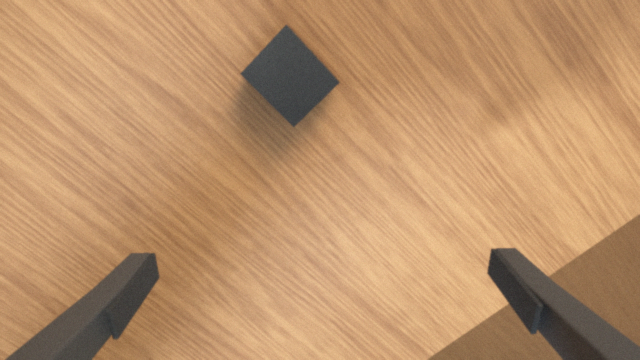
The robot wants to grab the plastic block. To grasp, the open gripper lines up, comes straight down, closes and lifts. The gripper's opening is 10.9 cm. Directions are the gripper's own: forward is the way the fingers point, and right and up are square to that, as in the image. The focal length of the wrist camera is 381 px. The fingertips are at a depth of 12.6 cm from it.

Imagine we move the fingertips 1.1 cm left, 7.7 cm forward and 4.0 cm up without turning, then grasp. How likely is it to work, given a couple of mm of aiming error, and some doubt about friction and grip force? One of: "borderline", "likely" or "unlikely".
unlikely

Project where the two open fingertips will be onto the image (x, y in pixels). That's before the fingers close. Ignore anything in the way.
(184, 107) and (410, 103)

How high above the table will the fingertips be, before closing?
0.5 cm

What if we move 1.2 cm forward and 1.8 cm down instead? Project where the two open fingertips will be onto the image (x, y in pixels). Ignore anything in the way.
(178, 289) and (469, 285)

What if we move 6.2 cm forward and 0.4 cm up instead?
(208, 185) and (435, 182)
